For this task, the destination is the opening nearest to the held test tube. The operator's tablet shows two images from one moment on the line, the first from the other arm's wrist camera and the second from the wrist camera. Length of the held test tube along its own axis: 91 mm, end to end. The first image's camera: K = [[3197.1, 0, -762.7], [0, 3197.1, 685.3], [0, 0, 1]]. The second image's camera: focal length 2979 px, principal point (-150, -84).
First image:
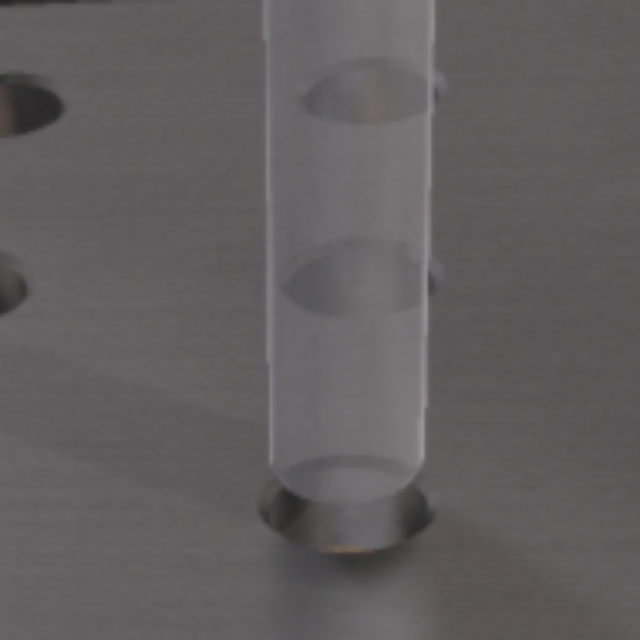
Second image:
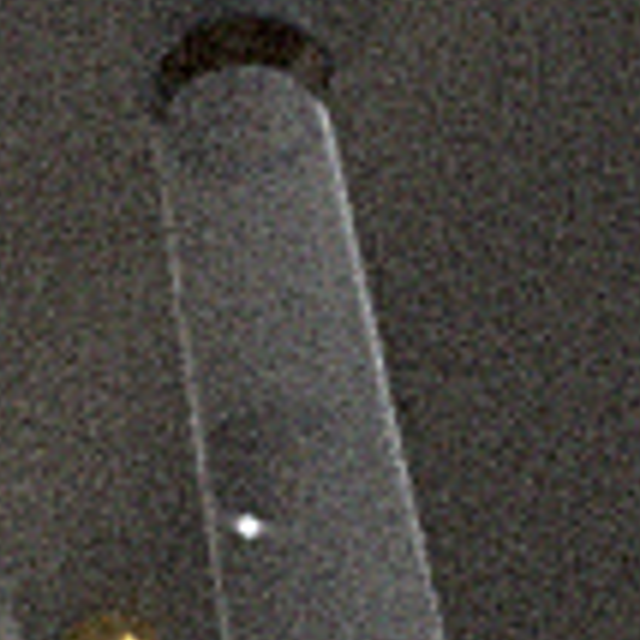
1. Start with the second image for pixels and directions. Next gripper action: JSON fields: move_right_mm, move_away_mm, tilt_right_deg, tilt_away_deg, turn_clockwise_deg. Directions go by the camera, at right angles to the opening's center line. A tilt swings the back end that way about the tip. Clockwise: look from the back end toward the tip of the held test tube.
{"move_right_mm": 0.2, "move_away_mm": 0.1, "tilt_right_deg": 0, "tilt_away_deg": 0, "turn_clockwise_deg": 0}
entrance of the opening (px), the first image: (348, 502)
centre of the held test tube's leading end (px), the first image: (346, 467)
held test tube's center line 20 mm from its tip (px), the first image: (347, 198)
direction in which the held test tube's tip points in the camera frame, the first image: [0.20, 0.79, 0.58]
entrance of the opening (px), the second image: (239, 98)
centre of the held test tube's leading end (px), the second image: (241, 129)
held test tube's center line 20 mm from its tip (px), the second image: (287, 385)
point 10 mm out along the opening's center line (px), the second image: (259, 216)
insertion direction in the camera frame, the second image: [0.00, -0.56, 0.83]
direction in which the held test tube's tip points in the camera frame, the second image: [0.00, -0.56, 0.83]
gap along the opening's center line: 0.0029 m
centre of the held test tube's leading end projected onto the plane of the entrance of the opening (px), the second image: (235, 97)
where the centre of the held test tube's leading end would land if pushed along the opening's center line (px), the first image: (346, 503)
